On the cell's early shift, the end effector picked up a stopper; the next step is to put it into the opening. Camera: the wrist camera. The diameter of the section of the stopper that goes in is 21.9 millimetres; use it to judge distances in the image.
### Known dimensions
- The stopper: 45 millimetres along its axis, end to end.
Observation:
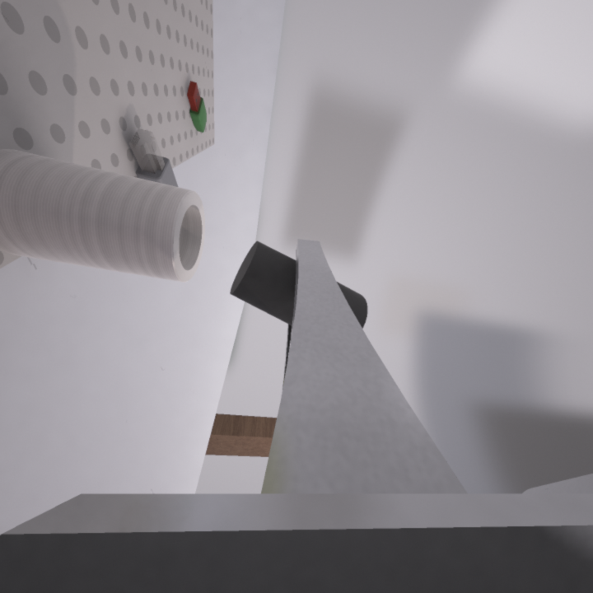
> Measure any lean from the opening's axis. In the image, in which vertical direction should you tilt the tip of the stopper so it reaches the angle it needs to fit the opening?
Down

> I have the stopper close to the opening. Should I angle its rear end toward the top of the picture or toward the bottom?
Top

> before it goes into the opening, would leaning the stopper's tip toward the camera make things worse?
yes

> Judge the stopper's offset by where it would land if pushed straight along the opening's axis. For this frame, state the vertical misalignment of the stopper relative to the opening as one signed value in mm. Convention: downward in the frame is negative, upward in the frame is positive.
-6.3 mm

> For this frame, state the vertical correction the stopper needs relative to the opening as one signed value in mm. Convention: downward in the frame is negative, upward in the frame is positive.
+6.3 mm

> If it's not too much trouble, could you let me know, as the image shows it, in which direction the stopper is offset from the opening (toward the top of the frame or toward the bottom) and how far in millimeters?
Toward the bottom of the frame, 6.3 mm

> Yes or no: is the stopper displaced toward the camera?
Yes

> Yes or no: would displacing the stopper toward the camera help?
No

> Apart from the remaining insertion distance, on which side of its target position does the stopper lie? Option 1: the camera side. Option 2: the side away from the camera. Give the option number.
1
